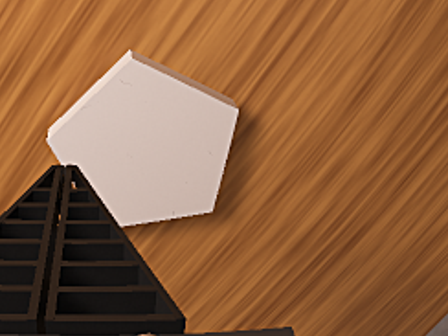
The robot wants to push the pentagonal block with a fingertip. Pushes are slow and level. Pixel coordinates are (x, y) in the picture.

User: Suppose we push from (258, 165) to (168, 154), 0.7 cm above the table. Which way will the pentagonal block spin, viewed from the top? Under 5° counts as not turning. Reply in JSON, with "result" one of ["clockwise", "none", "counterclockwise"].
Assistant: {"result": "none"}
